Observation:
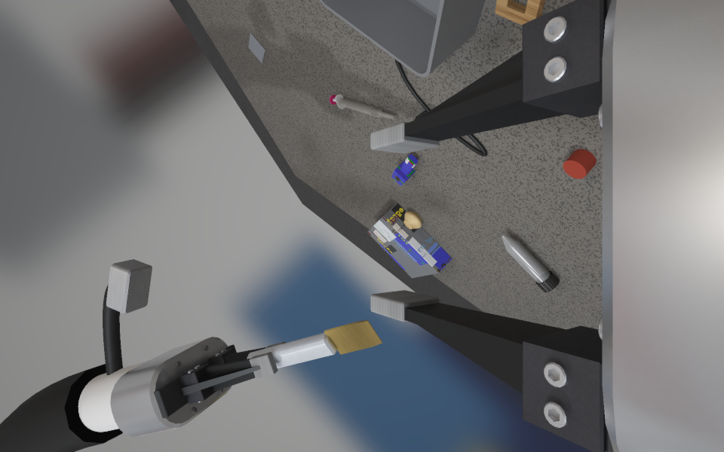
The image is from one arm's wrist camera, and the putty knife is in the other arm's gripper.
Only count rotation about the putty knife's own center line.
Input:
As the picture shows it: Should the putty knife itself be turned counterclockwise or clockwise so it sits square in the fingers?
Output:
clockwise
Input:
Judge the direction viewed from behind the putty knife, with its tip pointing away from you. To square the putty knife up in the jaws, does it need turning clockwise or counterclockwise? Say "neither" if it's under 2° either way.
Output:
counterclockwise
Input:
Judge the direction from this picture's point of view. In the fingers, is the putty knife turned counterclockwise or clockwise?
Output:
counterclockwise
